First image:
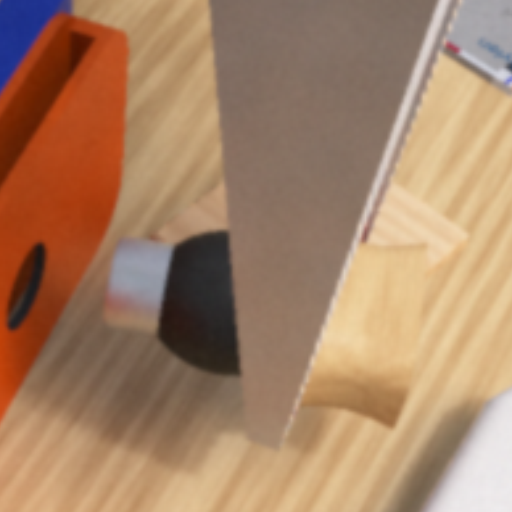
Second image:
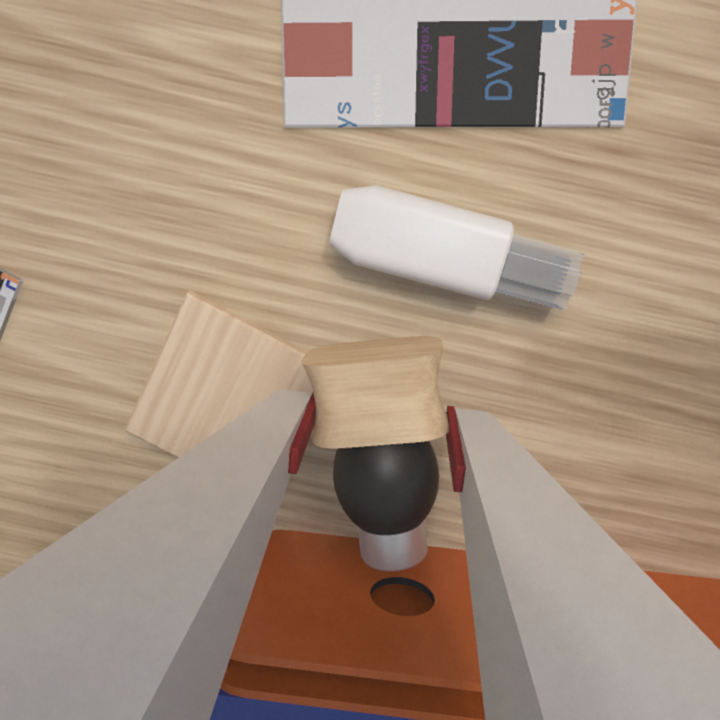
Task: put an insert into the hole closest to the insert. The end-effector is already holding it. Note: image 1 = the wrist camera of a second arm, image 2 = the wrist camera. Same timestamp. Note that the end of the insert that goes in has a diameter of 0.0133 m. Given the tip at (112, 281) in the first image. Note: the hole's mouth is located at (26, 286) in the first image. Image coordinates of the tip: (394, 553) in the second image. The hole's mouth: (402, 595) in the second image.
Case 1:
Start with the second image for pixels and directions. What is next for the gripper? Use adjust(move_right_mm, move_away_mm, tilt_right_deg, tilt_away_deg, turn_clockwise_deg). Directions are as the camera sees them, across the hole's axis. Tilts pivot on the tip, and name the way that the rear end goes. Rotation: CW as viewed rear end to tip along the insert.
adjust(2.6, 4.4, 11, 0, 0)
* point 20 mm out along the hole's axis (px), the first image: (155, 332)
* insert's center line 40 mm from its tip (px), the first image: (397, 333)
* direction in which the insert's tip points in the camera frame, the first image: [-0.98, -0.19, 0.11]
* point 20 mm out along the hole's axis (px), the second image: (412, 509)
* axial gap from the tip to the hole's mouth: 12.1 mm
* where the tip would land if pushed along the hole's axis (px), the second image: (388, 606)
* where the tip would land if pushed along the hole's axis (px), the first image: (34, 254)
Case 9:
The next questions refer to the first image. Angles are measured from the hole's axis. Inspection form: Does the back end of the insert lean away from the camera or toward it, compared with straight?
The back end leans 7° away from the camera.
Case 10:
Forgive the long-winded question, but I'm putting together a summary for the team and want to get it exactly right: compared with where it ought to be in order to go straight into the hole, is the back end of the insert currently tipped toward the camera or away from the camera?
Away
